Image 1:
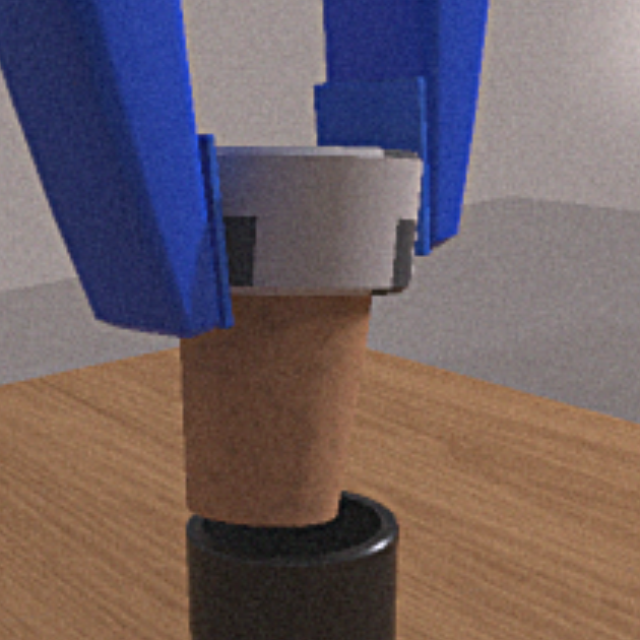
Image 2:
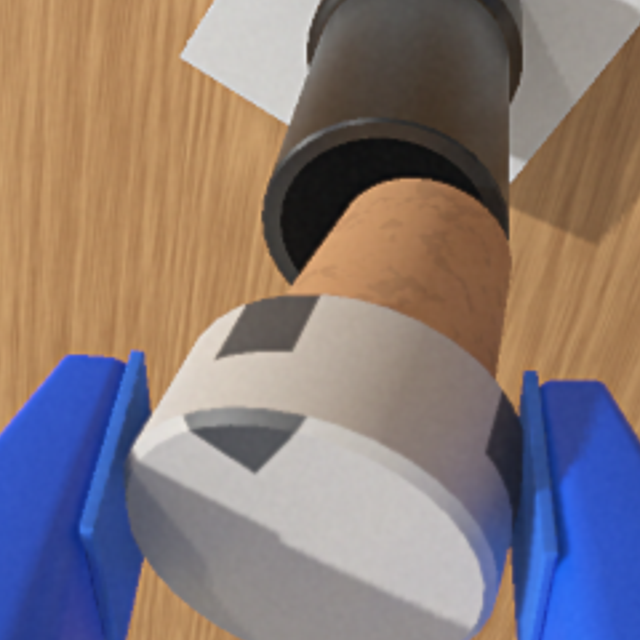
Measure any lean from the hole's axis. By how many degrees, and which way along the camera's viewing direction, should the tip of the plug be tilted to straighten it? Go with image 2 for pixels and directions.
4° away from the camera
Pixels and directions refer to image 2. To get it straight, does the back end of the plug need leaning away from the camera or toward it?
Toward the camera
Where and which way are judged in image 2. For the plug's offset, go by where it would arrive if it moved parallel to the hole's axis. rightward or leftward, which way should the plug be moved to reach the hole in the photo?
leftward
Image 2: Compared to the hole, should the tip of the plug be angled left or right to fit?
Left.
